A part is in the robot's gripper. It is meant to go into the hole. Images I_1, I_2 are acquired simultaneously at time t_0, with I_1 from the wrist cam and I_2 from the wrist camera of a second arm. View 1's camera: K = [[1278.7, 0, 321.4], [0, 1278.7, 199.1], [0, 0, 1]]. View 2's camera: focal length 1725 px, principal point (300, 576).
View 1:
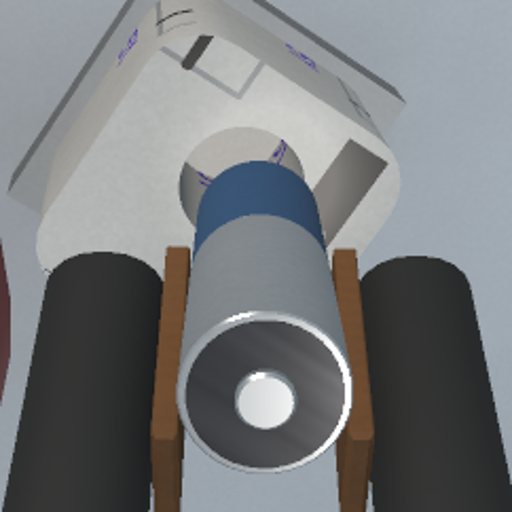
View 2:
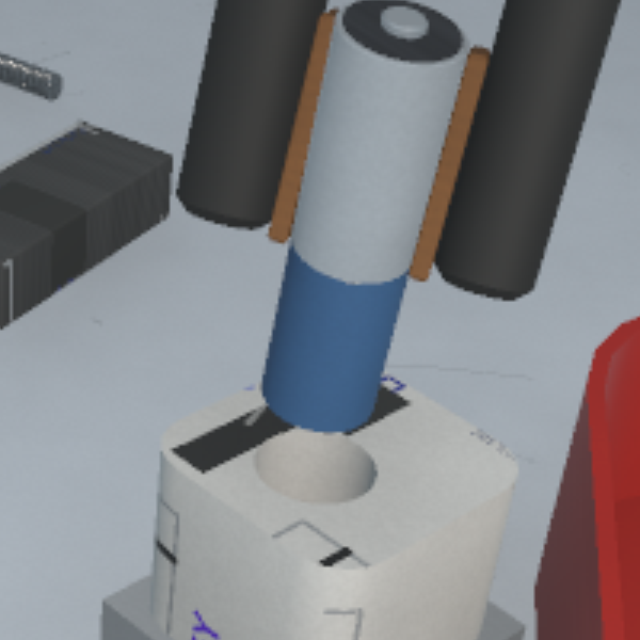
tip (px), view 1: (258, 218)
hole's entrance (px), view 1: (242, 187)
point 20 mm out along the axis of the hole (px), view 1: (256, 247)
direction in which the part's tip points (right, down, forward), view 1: [-0.06, -0.27, 0.96]
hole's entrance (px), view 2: (315, 466)
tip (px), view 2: (317, 397)
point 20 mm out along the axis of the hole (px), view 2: (334, 333)
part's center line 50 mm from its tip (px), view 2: (402, 28)
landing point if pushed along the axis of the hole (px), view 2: (308, 463)
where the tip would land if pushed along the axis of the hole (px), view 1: (250, 189)

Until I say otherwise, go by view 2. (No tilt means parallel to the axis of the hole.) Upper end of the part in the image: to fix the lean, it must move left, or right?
left

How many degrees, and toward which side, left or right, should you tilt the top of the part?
4 degrees, left

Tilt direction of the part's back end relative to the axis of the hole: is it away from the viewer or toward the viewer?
toward

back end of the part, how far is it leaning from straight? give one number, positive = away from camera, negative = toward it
-5°
